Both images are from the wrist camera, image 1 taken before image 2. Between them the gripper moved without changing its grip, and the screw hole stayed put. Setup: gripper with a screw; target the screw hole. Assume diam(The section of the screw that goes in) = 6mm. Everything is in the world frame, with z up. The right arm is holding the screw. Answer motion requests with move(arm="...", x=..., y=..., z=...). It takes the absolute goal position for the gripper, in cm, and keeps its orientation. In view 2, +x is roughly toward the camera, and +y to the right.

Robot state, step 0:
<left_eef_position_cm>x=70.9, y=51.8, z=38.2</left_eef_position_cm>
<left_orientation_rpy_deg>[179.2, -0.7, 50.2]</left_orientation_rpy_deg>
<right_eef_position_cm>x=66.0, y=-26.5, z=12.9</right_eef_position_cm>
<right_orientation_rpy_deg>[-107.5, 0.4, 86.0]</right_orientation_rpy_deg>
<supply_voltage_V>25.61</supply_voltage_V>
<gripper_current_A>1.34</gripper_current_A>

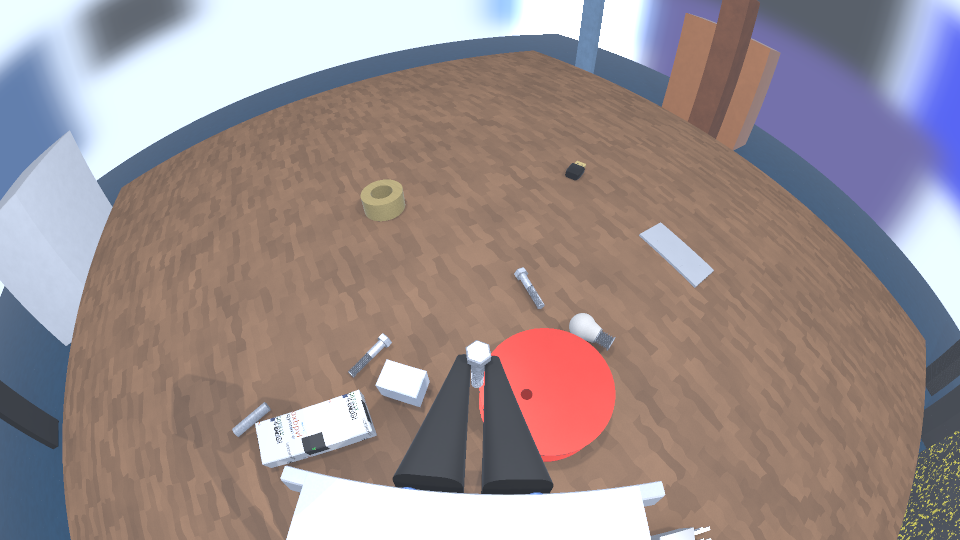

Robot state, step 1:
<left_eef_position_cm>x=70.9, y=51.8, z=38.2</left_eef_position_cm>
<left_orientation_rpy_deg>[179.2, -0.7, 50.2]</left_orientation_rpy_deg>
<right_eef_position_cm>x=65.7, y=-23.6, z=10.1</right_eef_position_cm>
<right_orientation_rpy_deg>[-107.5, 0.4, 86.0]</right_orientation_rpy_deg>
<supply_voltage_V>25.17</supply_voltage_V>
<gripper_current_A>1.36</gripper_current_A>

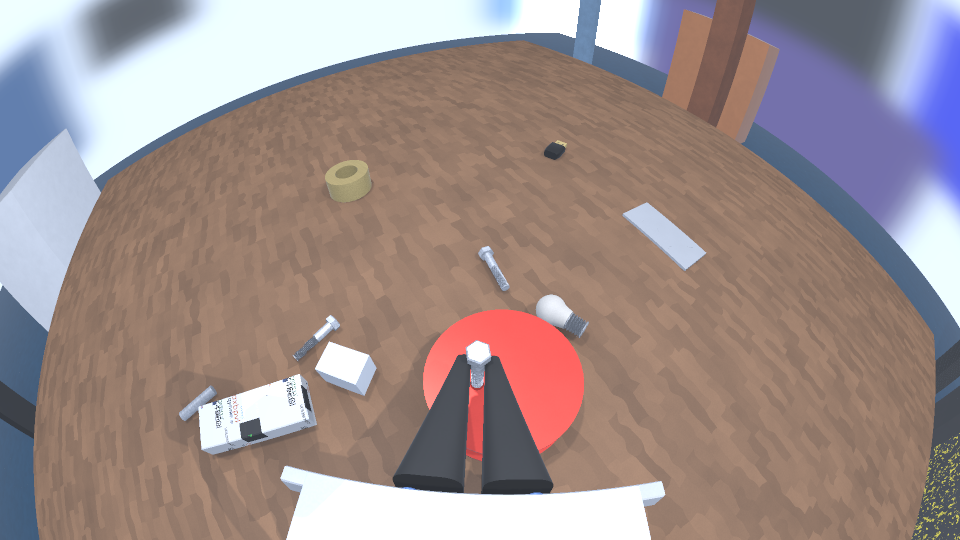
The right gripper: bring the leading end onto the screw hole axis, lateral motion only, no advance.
move(arm="right", x=65.6, y=-23.6, z=10.1)

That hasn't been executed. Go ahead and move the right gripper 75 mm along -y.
move(arm="right", x=65.7, y=-31.1, z=10.1)

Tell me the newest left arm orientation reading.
[179.2, -0.7, 50.2]
